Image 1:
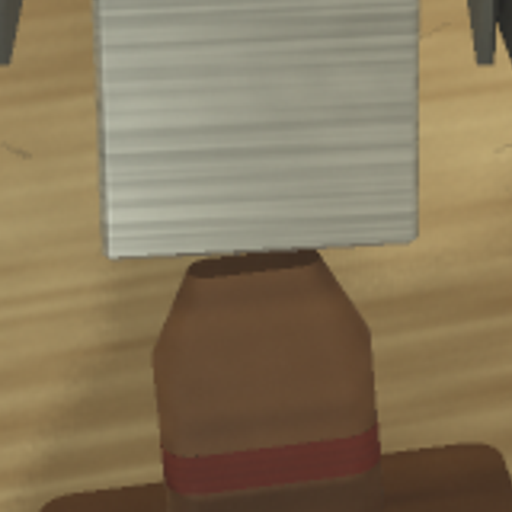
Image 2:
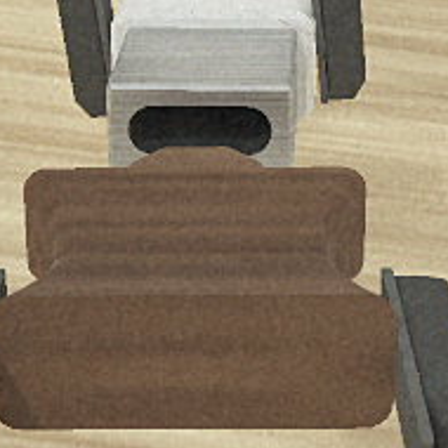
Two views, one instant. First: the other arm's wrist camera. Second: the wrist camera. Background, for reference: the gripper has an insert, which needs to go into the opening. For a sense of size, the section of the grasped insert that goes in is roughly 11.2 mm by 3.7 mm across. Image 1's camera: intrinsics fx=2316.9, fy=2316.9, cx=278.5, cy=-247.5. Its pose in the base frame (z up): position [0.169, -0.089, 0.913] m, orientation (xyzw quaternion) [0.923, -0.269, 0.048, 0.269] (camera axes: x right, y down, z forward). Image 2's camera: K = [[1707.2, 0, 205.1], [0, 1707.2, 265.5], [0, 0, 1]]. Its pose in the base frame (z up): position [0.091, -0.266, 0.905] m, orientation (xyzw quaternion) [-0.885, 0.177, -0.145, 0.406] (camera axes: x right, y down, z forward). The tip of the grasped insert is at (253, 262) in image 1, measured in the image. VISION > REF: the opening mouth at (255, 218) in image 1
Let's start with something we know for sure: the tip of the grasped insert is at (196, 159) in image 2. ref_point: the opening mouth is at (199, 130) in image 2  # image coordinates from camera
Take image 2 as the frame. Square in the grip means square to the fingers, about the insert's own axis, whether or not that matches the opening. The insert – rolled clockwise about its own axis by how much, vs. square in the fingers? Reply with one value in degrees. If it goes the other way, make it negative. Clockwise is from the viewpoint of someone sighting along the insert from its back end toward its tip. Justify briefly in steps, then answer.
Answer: Across its tip, its midline runs from (155, 160) to (238, 159)
Square in the fingers, that would run from (155, 160) to (238, 159)
So it's rolled about 0°
Answer: 0

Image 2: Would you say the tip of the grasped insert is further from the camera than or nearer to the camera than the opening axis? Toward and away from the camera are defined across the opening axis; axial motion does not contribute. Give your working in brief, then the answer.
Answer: Image 2: tip at (196, 159), opening at (199, 130)
Image 1: tip at (253, 262), opening at (255, 218)
Let g be the gap along the axis, d the offset away from image 2's camera, and s the offset to the right in image 2
s ≈ 0.2 mm
In image 2 it looks 2.3 mm out along the axis: 0.37 g + 0.93 d = 2.3
In image 1 it looks 2.2 mm out along the axis: 0.89 g - 0.44 d - 0.12 s = 2.2
Solving: g = 3.1 mm, d = 1.2 mm
Answer: further
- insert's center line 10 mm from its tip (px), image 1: (270, 439)
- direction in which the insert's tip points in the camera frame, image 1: [-0.08, -0.97, -0.24]
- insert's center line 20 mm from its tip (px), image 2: (194, 256)
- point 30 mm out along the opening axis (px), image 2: (166, 292)
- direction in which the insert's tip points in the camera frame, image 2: [0.00, -0.40, 0.92]
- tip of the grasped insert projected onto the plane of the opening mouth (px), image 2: (199, 145)
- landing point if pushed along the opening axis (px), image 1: (252, 206)
